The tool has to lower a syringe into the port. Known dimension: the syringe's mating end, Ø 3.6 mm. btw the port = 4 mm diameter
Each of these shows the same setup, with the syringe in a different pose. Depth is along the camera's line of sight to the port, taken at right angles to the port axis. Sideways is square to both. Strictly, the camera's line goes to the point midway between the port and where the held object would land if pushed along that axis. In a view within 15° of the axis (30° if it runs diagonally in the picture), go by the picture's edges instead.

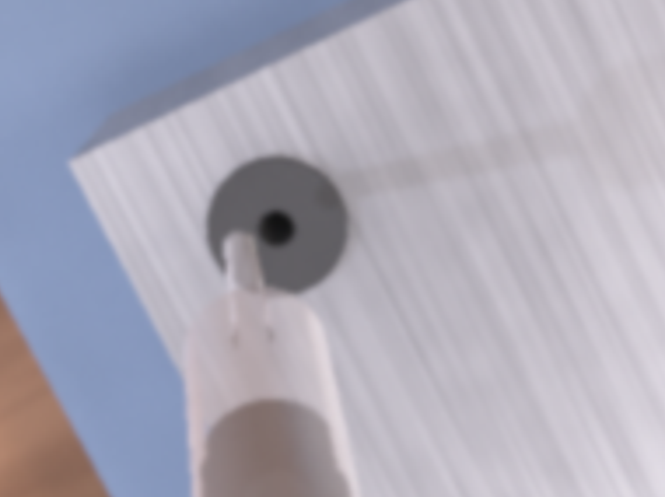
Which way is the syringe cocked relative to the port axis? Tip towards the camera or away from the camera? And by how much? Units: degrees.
4° towards
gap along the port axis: 8.3 mm

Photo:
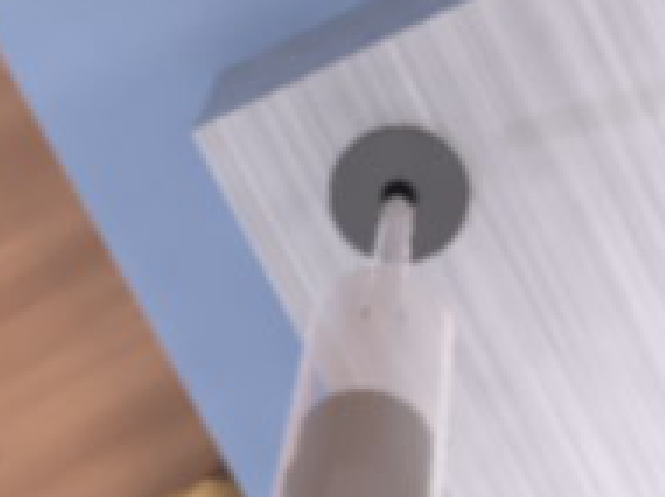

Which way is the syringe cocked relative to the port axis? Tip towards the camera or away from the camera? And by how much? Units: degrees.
7° towards

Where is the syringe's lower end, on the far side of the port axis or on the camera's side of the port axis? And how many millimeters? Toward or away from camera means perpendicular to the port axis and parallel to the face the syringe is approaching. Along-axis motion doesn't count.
1.7 mm to the camera's side
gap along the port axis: 10.2 mm
